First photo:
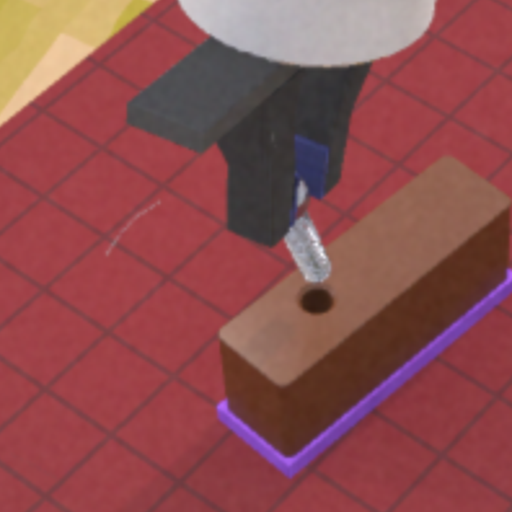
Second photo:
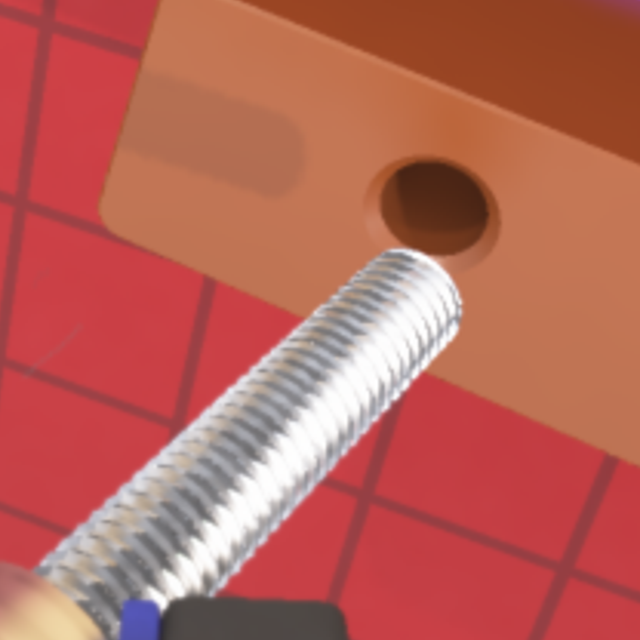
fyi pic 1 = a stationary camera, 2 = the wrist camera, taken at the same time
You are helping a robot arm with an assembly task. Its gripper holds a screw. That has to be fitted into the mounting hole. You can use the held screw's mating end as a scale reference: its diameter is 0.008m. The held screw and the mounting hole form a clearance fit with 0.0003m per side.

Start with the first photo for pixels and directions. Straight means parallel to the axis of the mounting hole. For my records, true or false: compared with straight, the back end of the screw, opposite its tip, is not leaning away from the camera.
True

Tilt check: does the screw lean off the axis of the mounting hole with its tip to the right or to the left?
right

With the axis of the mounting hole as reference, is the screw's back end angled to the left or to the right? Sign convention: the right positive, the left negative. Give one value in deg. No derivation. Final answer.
-9

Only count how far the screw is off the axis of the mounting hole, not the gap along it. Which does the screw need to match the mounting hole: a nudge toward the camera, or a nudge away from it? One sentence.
It needs a nudge toward the camera.

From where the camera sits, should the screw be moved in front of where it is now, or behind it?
in front

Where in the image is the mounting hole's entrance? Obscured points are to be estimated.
[316, 298]

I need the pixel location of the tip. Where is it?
[316, 269]

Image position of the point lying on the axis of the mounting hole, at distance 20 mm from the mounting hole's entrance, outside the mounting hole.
[313, 249]

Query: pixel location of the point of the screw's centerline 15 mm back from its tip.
[305, 245]

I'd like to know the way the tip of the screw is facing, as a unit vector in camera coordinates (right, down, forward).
[0.12, 0.42, 0.90]

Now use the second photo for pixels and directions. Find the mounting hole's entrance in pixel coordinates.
[431, 216]

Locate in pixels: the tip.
[414, 294]

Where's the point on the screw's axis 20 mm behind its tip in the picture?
[263, 445]

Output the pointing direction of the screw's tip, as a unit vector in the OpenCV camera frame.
[0.58, -0.35, 0.74]

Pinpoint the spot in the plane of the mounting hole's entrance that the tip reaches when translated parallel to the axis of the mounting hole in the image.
[441, 217]

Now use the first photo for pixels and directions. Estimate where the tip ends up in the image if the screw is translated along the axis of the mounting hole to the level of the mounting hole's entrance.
[318, 296]
